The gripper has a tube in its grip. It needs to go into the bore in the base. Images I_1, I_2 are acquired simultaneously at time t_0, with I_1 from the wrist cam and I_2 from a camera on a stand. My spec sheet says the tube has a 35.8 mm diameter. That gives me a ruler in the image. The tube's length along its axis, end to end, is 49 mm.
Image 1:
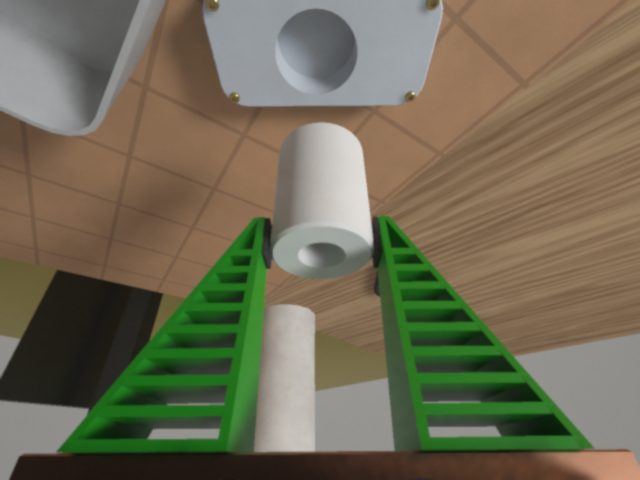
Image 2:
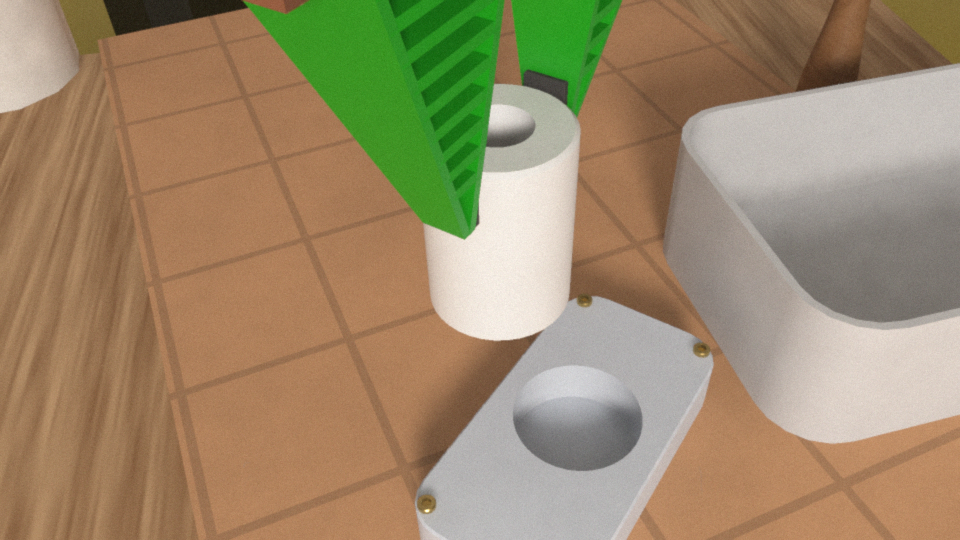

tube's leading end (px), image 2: (499, 288)
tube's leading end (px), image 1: (321, 158)
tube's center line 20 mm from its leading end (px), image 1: (321, 192)
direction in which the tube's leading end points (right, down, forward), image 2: [0.03, 0.72, 0.70]
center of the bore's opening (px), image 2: (577, 415)
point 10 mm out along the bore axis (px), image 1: (316, 67)
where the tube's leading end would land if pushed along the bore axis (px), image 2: (500, 383)
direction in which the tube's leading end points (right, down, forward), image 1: [0.00, -0.82, 0.57]
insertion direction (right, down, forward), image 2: [0.03, 0.72, 0.70]
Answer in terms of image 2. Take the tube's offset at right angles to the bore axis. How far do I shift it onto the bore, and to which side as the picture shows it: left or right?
21.9 mm to the right
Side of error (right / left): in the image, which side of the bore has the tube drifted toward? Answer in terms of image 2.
Left
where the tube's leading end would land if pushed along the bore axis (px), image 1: (320, 105)
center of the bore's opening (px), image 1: (316, 55)
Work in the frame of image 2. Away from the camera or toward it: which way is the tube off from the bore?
away
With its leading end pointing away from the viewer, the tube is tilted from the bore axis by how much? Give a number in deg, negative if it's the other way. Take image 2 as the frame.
0
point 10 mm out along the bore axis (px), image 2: (579, 393)
